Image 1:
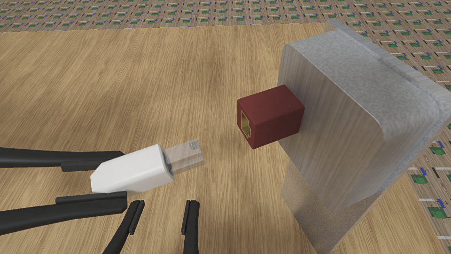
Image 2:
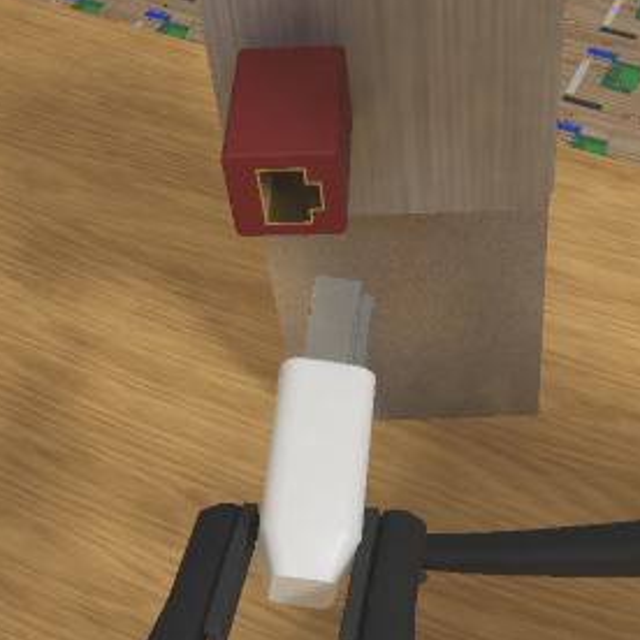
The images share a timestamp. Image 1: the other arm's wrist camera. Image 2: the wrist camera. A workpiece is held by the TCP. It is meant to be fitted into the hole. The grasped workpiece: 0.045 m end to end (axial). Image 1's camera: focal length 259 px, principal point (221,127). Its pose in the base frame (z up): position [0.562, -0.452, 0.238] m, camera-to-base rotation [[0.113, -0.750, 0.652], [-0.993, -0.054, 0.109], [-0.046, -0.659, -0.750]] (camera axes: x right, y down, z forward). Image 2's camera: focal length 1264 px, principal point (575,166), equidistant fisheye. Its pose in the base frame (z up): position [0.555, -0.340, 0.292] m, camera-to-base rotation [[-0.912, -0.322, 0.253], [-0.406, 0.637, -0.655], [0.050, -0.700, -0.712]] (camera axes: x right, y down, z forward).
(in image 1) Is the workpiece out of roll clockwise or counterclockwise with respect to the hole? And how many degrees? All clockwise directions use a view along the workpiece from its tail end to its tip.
Clockwise, 12°
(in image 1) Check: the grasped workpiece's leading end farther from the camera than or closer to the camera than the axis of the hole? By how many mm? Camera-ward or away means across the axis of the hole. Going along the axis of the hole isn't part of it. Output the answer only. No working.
Closer, 10 mm
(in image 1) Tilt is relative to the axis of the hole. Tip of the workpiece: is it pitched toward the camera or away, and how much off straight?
Toward, 8°
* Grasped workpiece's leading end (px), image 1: (201,150)
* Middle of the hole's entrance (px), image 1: (244,124)
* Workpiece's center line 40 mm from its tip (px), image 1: (109,182)
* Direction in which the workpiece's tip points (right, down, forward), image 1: [0.94, -0.33, 0.09]
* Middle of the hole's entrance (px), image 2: (285,197)
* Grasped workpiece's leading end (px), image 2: (335,298)
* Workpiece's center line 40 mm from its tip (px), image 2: (305,557)
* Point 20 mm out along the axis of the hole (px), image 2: (276,293)
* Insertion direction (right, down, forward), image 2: [-0.09, -0.71, 0.70]
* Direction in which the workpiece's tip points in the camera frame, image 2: [0.00, -0.78, 0.62]
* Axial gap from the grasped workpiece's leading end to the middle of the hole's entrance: 26 mm
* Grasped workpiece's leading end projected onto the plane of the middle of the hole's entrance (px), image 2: (341,172)
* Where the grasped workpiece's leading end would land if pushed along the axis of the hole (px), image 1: (254,131)
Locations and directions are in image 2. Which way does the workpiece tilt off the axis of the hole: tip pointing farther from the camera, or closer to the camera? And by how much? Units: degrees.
Closer, 7°
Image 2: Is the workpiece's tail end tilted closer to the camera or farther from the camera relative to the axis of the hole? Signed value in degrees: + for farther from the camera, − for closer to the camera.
7
